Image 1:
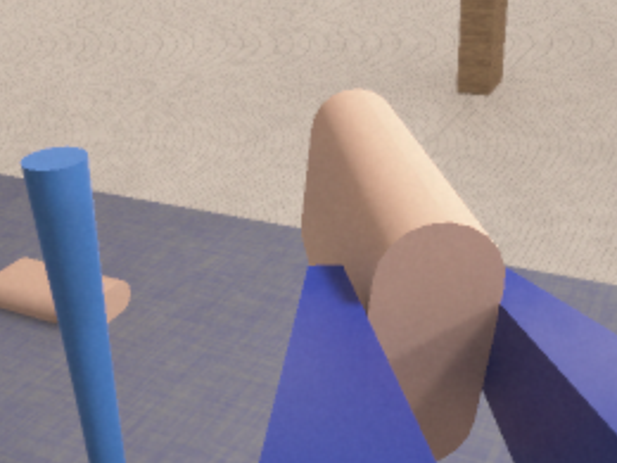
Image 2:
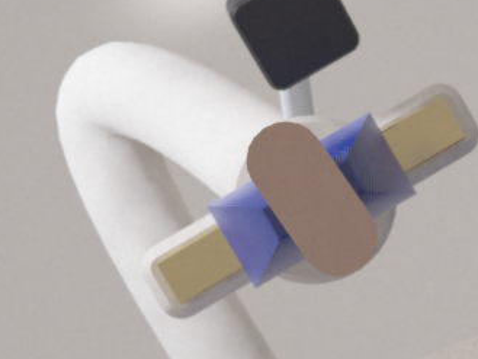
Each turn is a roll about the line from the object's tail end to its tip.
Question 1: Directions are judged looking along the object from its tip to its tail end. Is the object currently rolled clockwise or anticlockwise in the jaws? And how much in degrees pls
Anticlockwise, 4°

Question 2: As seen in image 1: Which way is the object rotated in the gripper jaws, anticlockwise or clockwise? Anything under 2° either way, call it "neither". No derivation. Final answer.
Clockwise

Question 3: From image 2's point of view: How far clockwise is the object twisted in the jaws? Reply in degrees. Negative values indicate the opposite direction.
-4

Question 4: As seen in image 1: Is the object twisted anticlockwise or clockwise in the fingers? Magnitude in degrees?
Clockwise, 4°
